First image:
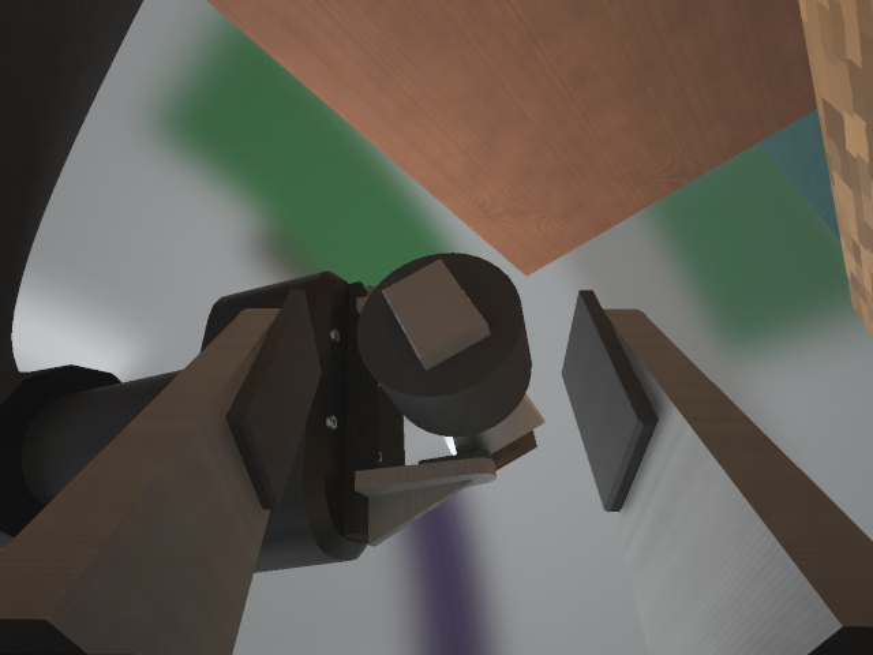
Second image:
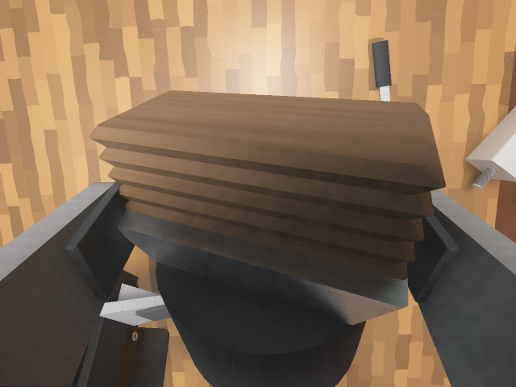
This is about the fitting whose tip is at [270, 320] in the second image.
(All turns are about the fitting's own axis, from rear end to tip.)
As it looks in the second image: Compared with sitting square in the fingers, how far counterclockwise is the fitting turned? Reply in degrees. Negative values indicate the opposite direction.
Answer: -22

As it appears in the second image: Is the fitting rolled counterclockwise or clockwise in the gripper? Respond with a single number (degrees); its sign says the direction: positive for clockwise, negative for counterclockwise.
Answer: 22

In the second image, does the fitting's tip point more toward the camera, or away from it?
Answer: Away

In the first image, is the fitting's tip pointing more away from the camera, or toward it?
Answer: Toward

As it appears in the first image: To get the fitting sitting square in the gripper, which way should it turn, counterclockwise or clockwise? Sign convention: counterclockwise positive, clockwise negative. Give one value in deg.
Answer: -22
